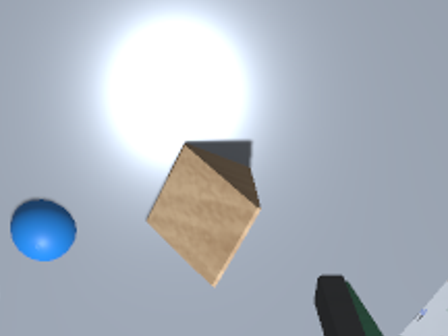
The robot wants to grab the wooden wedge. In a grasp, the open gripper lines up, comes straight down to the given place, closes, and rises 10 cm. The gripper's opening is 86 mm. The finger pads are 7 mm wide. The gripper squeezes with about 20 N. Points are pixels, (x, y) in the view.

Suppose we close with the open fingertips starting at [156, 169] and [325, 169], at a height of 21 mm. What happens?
It slips out of the fingers as they lift.
